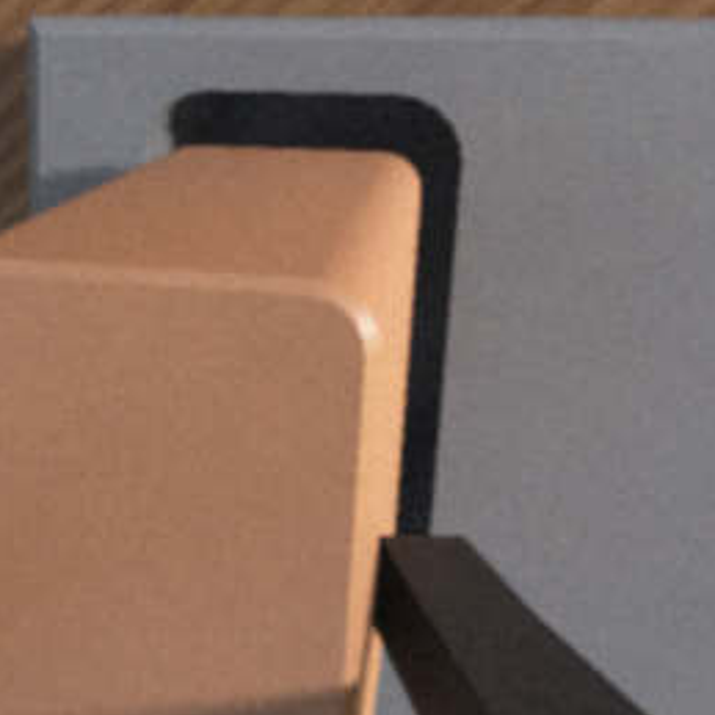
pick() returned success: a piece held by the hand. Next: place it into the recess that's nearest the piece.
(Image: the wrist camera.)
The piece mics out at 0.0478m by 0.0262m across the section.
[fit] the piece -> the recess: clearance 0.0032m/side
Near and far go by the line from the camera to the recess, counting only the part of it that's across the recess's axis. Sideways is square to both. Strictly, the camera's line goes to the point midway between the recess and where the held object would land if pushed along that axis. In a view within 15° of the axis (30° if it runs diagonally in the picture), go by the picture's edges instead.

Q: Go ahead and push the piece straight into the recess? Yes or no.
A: Yes. It's lined up and straight, so guide it straight in.
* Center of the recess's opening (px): (287, 348)
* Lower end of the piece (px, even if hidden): (275, 378)
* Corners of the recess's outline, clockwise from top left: (145, 88), (468, 95), (425, 599), (136, 559)
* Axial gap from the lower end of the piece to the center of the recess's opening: 5.4 mm
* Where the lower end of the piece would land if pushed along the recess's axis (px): (282, 365)
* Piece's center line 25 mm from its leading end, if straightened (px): (233, 458)
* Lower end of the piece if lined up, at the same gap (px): (280, 361)
